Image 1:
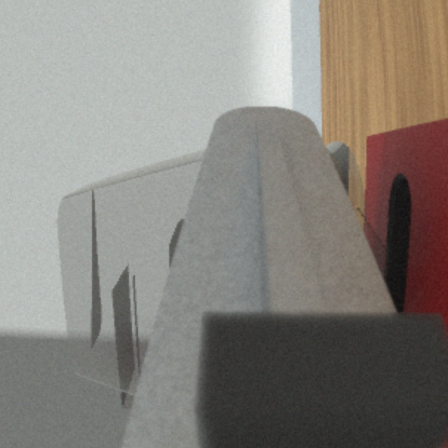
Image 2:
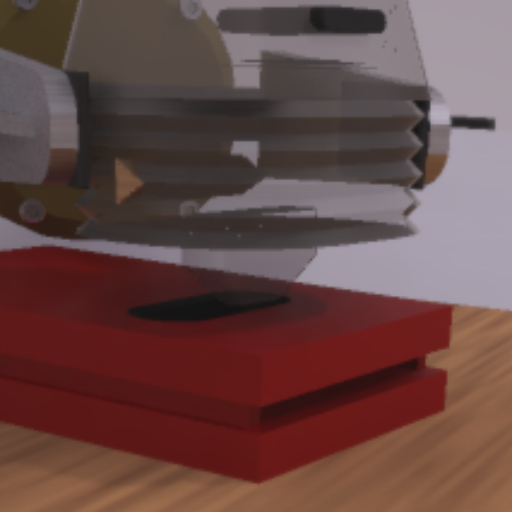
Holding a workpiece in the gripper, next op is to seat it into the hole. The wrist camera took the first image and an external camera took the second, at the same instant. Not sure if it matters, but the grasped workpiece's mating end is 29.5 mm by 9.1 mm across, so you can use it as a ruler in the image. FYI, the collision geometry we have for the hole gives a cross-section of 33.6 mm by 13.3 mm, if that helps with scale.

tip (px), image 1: x=383, y=276
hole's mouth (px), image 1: x=395, y=260
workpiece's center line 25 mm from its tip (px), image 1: x=268, y=276
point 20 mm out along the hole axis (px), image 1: x=299, y=258
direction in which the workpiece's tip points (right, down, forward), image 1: [1.00, 0.01, 0.05]
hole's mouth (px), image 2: x=211, y=305
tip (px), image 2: x=251, y=301
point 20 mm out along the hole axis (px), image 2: x=213, y=182
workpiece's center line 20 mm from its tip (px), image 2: x=250, y=178
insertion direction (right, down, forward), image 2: [-0.05, 0.93, 0.36]
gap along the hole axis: 0.9 mm
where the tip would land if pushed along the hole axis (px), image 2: x=251, y=306
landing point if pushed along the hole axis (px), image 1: x=387, y=276
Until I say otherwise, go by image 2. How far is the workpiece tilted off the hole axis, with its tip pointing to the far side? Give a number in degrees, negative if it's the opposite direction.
-1
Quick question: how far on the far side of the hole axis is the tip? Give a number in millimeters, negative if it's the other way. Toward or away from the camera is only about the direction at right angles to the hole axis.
0.8
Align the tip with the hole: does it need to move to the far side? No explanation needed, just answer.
no
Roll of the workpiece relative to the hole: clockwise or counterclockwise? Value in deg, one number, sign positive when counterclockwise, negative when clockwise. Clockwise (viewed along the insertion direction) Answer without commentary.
-6
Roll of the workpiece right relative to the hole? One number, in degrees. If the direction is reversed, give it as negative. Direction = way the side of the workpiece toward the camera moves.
-6
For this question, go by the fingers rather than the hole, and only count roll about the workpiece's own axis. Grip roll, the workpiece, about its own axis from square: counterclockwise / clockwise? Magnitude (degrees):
counterclockwise, 24°
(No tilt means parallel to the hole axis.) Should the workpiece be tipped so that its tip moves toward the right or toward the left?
Its tip should move toward the left.
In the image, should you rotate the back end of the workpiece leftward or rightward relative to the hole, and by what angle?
Rightward, 2°
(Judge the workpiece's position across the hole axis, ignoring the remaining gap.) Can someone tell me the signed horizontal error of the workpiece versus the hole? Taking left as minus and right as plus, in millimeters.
+6.7 mm
